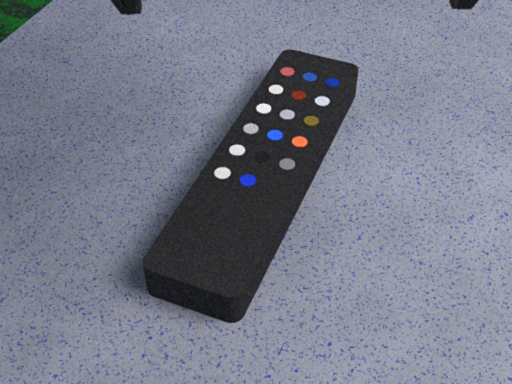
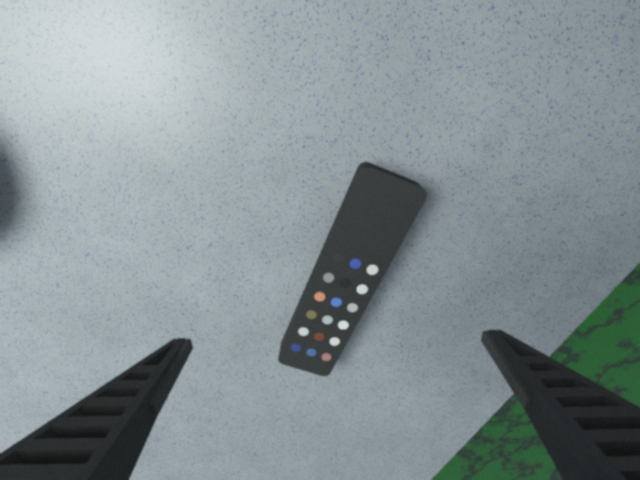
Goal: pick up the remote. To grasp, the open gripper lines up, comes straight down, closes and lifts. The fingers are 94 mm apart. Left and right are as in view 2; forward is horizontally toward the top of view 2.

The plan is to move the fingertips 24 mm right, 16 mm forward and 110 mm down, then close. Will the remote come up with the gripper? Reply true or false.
true

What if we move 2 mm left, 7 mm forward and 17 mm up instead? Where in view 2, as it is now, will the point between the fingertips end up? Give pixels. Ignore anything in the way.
(329, 361)

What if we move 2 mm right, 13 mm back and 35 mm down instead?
(337, 306)

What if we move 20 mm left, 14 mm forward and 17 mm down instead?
(279, 273)

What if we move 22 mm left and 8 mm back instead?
(269, 357)
